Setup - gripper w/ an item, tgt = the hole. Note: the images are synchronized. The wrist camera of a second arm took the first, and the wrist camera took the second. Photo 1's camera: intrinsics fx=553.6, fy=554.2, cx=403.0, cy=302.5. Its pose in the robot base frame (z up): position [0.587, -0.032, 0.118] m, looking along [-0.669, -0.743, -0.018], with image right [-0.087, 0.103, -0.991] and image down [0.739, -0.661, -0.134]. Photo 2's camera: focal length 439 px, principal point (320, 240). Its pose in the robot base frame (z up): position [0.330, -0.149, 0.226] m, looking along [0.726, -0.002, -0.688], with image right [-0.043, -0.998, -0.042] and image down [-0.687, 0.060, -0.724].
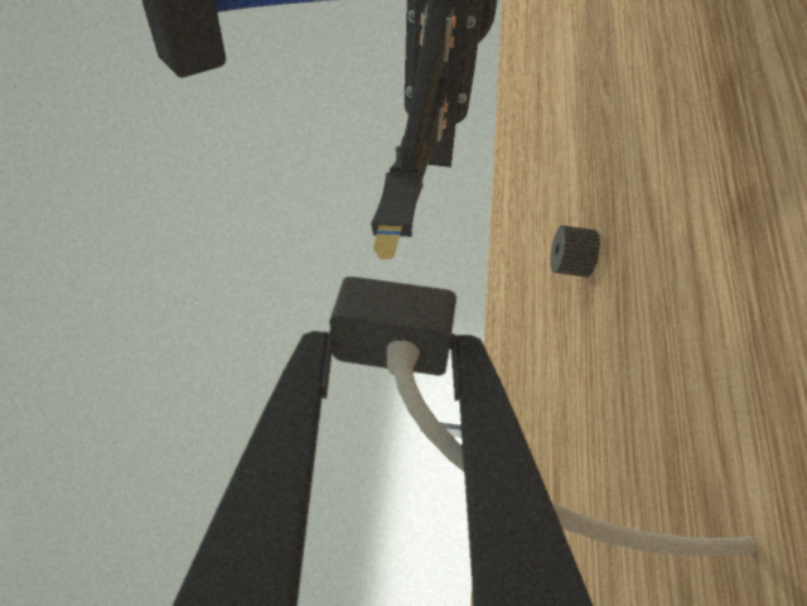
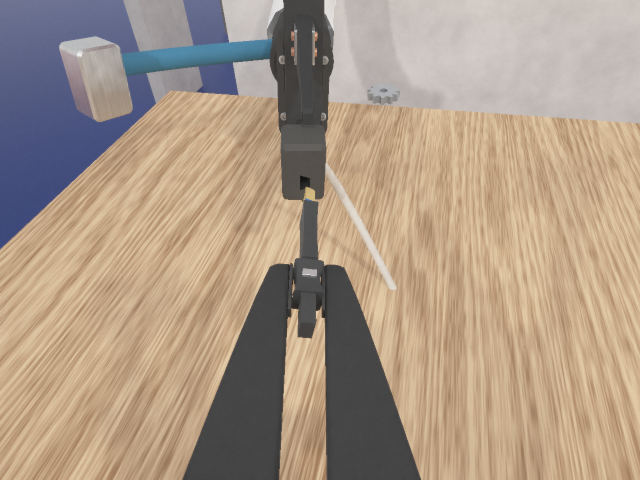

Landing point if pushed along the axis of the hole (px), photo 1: (371, 302)
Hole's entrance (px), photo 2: (304, 182)
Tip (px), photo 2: (309, 192)
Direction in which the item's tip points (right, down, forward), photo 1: [-0.16, 0.75, -0.64]
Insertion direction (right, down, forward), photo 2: [-0.05, -0.74, 0.67]
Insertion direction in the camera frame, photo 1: [-0.16, 0.73, -0.67]
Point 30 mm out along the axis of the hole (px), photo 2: (306, 233)
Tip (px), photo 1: (384, 256)
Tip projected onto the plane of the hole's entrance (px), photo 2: (307, 161)
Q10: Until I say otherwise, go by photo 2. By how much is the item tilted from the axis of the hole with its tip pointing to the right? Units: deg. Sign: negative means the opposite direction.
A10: 2
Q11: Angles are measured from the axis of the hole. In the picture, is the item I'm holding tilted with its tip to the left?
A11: No
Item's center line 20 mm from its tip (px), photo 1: (395, 212)
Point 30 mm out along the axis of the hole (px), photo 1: (427, 234)
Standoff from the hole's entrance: 18.9 mm
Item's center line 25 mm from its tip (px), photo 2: (308, 240)
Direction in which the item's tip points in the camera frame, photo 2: [0.00, -0.74, 0.67]
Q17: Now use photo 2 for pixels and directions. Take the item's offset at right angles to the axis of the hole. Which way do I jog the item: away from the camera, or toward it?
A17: away
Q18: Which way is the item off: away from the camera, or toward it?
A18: toward
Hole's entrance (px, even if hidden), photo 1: (412, 305)
